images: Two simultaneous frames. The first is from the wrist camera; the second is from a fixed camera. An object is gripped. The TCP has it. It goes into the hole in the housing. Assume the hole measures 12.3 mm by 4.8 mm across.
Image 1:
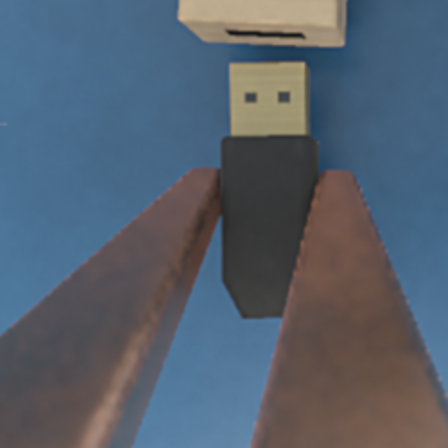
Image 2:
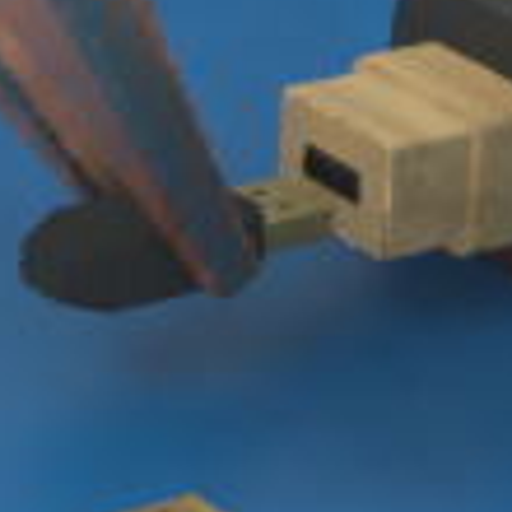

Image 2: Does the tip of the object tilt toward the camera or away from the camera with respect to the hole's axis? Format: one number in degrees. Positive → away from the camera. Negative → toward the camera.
3

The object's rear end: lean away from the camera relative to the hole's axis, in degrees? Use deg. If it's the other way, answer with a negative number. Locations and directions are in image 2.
-3

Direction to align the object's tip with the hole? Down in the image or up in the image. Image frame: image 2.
Up

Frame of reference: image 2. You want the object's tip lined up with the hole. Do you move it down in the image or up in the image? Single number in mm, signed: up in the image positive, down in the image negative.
3

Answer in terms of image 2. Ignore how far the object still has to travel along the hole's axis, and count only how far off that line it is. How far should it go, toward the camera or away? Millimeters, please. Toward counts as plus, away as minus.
+2 mm

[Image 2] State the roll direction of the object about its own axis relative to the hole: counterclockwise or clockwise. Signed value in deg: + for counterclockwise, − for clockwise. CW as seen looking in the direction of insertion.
1
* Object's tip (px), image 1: [269, 64]
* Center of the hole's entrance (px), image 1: [265, 34]
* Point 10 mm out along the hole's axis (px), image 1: [263, 97]
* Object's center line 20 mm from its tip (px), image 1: [271, 188]
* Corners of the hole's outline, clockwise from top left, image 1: [223, 29], [302, 32], [306, 39], [229, 36]
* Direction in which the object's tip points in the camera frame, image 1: [-0.02, -1.00, 0.04]
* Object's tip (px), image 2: [305, 207]
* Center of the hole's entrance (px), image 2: [331, 173]
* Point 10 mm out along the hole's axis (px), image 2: [268, 188]
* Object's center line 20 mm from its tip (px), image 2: [179, 237]
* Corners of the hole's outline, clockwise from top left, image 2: [304, 140], [361, 173], [359, 207], [302, 174]
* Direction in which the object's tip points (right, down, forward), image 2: [0.72, -0.20, 0.67]
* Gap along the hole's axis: 4 mm
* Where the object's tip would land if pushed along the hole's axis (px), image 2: [330, 201]
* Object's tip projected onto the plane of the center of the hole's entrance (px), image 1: [270, 39]

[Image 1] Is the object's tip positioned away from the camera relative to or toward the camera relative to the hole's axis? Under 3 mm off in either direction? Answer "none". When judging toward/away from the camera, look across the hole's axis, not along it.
Away

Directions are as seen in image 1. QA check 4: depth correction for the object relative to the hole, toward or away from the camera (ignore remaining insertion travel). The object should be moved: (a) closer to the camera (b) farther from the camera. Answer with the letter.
a
